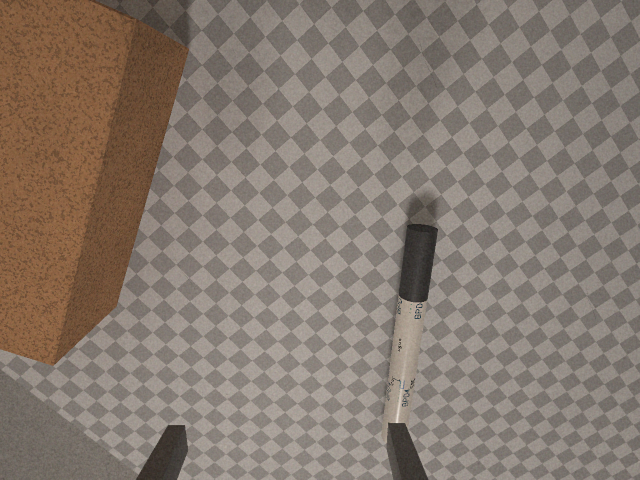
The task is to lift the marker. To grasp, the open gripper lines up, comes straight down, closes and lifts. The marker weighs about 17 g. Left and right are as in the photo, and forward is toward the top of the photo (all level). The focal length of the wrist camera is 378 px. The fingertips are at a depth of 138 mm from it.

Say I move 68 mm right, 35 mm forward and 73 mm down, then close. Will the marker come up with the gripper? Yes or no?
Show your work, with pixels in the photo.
Open fingertips: (355, 271) and (494, 271)
Their height above the table: 19 mm
Way in: clear.
Between the pads: nothing. They close 3 mm short of it.
Answer: No

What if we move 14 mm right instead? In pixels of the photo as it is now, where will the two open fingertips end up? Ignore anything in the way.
(225, 437) and (425, 435)

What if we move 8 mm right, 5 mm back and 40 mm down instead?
(232, 377) and (388, 375)

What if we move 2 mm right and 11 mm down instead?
(201, 415) and (387, 413)
